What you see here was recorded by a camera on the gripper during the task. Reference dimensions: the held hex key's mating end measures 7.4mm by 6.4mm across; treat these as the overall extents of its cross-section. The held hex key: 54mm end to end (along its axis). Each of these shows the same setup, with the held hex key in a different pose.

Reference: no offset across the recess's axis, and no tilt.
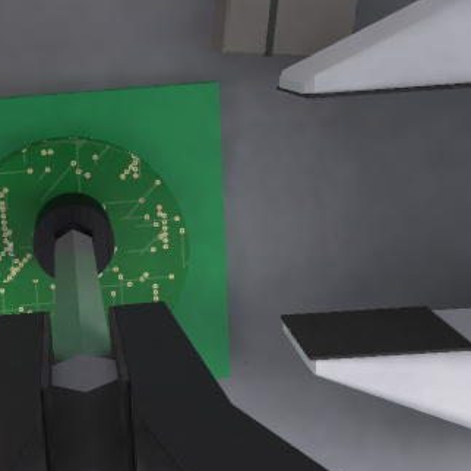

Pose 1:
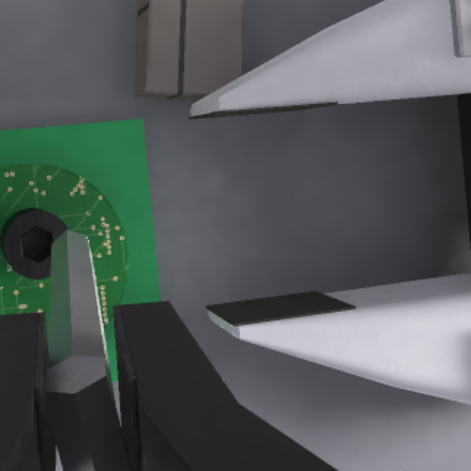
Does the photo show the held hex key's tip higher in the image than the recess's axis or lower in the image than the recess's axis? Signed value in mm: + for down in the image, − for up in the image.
-2.3

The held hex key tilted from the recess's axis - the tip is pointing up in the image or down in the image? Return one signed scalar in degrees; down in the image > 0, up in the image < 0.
-11

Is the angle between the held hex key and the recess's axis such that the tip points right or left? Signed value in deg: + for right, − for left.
10

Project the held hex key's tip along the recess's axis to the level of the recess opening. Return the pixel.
[48, 234]

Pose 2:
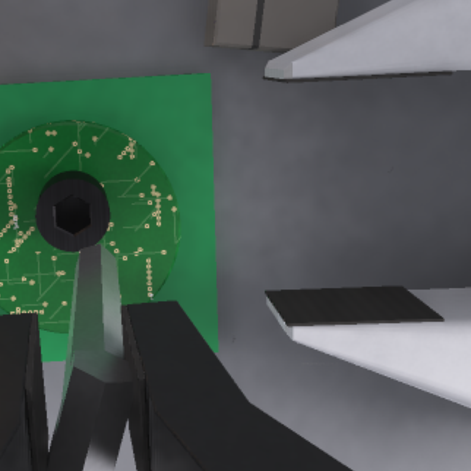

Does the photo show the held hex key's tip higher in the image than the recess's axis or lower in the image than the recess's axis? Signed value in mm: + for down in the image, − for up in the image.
5.3

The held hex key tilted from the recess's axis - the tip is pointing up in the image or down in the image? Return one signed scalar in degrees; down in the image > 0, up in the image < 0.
2

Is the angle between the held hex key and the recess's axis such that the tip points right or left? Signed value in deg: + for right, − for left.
2

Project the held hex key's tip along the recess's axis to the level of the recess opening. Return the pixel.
[93, 241]

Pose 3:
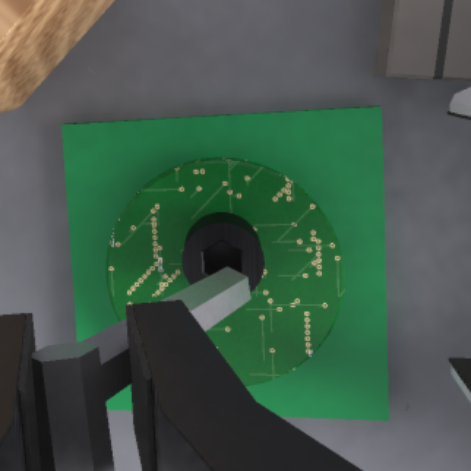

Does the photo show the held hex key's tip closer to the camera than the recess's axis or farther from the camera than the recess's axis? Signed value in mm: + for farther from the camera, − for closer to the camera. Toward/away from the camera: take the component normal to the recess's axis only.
1.6

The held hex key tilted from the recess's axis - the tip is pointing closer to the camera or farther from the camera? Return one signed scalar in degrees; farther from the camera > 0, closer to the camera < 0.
6

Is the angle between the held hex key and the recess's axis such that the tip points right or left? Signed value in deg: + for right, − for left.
20

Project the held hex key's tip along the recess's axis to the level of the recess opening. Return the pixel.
[230, 271]

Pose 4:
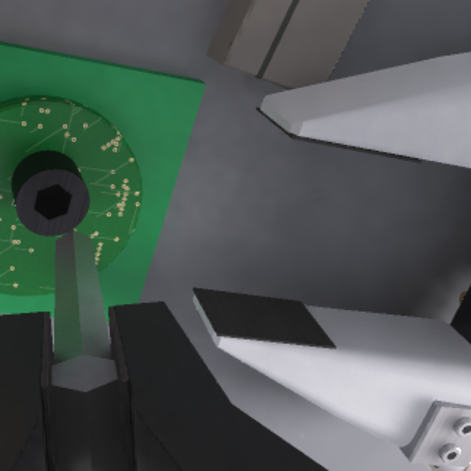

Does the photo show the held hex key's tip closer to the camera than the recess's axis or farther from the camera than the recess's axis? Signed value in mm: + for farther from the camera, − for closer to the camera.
1.6

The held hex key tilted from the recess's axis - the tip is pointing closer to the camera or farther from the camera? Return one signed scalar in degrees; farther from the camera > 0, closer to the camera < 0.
15

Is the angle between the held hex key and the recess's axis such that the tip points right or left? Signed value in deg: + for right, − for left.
5

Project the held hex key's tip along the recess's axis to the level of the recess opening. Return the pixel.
[60, 208]

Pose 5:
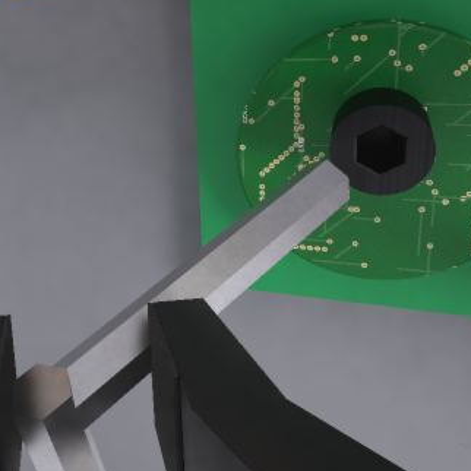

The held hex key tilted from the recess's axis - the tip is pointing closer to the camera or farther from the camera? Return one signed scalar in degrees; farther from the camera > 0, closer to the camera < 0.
-14

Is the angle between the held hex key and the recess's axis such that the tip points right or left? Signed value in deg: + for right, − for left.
31

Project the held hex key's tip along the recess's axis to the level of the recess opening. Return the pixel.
[334, 148]

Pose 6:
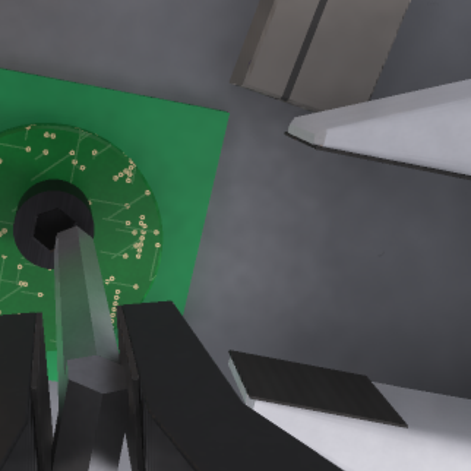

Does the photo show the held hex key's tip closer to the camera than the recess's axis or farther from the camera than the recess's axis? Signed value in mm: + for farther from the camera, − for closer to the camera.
1.8

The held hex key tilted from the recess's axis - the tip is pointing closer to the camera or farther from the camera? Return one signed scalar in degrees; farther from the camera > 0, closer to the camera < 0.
-1

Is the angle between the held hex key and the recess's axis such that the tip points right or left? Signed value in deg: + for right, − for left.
-1

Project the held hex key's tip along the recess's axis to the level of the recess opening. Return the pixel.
[72, 239]

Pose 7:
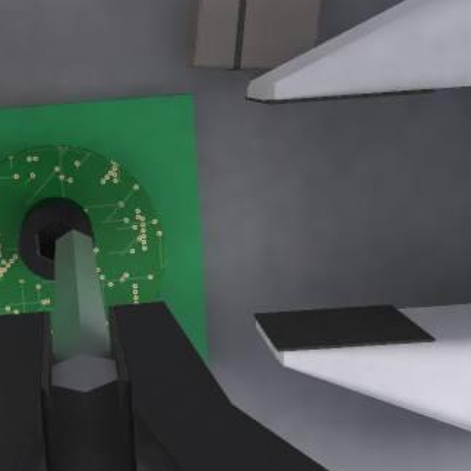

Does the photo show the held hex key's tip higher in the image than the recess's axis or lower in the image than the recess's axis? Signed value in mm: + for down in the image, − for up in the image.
-1.7

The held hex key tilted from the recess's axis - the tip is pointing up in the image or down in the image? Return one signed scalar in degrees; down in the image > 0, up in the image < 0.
-3

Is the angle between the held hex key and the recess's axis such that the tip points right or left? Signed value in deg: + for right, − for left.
0

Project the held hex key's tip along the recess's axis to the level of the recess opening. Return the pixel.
[73, 234]
